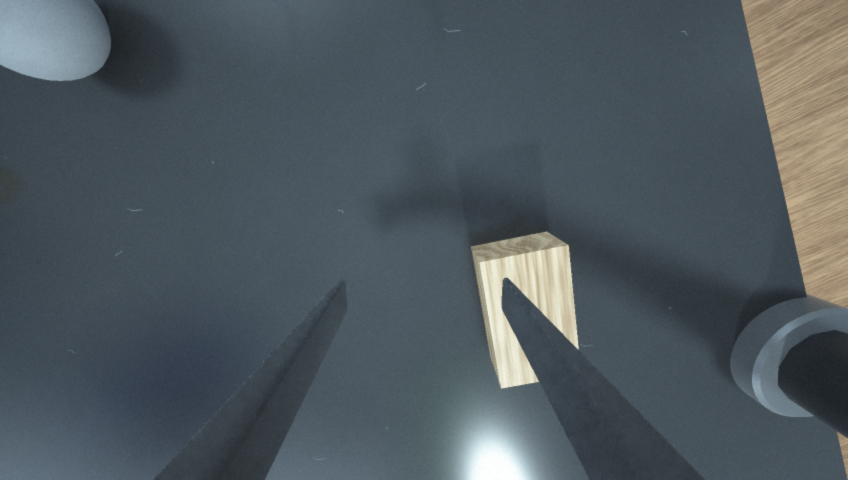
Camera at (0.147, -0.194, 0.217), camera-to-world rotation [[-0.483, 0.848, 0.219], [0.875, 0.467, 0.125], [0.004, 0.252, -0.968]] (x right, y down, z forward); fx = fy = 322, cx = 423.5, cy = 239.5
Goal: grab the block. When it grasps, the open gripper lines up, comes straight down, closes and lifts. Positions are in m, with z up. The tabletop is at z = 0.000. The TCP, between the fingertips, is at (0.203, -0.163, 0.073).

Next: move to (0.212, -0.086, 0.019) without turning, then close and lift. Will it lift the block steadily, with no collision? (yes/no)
yes

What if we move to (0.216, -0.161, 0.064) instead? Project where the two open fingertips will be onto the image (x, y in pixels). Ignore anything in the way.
(343, 308) and (487, 307)

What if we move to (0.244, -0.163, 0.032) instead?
(333, 319) and (452, 317)

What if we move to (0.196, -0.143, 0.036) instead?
(395, 273) and (521, 272)

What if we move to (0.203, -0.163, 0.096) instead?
(333, 317) and (514, 315)
